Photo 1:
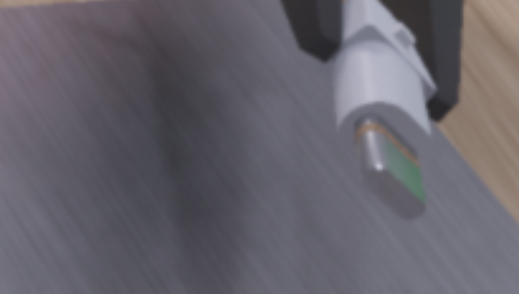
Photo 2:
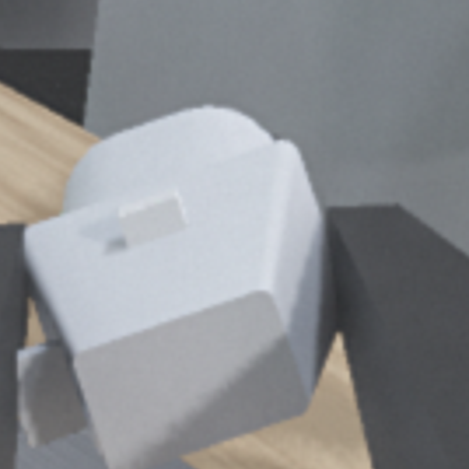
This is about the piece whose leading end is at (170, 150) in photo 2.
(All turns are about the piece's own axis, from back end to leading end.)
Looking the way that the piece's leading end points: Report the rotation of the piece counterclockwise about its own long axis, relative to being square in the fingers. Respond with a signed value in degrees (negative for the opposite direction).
16
